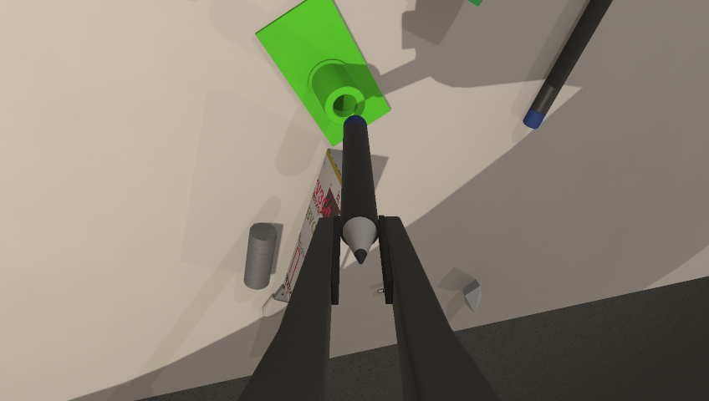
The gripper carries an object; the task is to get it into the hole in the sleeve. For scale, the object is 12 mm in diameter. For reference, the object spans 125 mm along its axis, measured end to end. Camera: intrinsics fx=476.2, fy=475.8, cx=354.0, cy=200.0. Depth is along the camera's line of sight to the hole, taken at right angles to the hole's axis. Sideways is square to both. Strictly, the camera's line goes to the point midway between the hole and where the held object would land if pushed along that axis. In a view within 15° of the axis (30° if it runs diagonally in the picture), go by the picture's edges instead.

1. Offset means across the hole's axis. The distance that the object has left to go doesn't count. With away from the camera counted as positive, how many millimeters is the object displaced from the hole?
1 mm
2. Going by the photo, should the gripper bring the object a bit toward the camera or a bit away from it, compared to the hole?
A bit toward the camera, 1 mm.
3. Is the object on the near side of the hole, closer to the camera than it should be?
No
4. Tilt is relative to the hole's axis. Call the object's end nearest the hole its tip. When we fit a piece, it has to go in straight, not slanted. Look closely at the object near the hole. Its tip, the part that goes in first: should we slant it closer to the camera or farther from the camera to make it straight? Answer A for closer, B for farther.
A
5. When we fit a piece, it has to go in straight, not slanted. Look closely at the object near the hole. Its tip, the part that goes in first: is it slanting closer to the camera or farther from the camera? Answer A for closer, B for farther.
B
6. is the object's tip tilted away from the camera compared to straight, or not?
yes
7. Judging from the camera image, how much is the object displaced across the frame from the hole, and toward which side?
1 mm toward the left
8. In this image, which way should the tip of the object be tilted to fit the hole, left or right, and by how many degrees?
Left, 8 degrees
